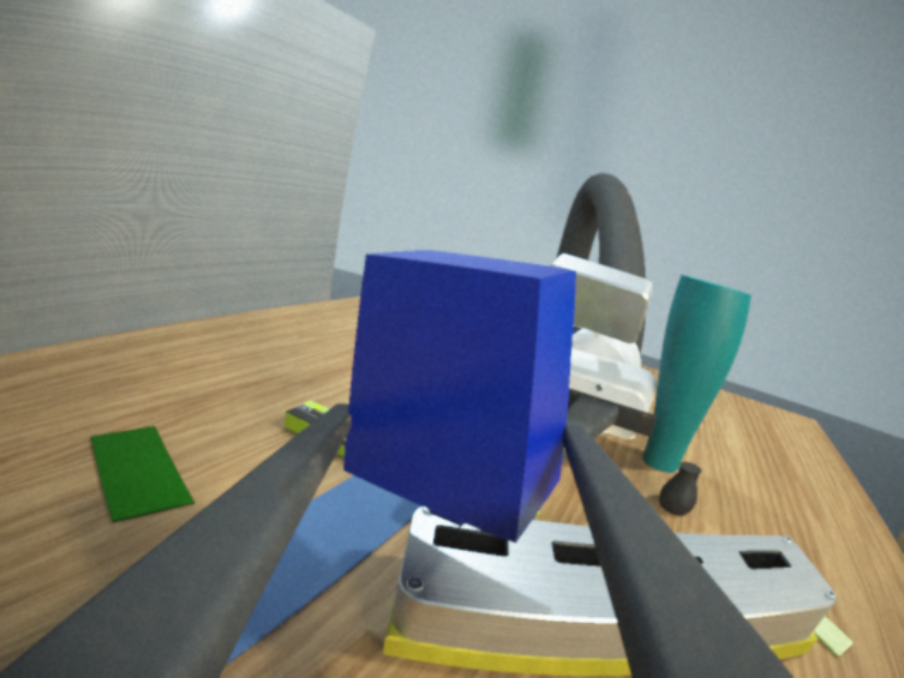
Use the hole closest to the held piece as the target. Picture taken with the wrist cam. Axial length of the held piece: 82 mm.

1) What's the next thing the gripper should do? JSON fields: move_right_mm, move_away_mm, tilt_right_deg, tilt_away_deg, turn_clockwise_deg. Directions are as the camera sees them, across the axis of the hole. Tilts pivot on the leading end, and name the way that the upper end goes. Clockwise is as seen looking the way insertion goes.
{"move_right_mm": 9.0, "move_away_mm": 5.3, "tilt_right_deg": 5, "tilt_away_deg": 1, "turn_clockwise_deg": -26}

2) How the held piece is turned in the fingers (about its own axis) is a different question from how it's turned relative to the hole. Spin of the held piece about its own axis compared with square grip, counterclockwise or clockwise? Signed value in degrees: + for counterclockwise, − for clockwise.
-27

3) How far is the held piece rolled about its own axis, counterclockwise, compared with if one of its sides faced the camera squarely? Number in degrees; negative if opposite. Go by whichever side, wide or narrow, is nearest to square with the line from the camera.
-27

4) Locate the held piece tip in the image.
[449, 517]

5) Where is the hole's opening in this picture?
[471, 540]

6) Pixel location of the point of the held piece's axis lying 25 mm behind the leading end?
[455, 451]

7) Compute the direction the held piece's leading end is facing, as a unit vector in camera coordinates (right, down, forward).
[-0.08, 0.96, 0.27]

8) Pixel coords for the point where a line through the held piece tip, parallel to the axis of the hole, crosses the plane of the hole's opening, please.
[443, 543]

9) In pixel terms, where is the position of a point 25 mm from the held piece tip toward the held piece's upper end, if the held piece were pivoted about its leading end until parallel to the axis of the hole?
[463, 452]
